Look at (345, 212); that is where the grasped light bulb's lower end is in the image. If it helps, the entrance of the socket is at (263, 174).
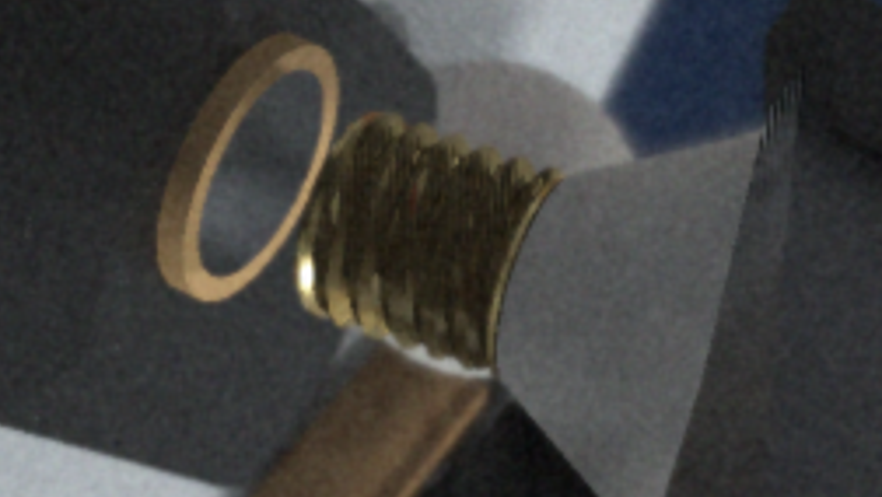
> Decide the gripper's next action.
Swing the grasped light bulb's rear end 6 degrees toward the bottom of the picture and 2 degrees to the far side, pivoting on its leading end. Then guide it straight in.
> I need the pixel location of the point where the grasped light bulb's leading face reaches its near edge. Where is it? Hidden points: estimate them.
(308, 195)
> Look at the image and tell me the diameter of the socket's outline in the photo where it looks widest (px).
227 px
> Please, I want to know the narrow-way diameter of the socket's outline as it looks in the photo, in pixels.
87 px
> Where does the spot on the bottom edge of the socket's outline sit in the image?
(213, 277)
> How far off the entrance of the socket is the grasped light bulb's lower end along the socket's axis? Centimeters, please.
0.73 cm
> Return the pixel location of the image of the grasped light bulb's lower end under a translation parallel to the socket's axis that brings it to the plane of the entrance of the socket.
(263, 174)
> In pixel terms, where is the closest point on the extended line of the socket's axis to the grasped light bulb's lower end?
(344, 212)
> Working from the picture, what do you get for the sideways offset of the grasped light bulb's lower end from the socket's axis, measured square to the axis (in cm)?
0.01 cm
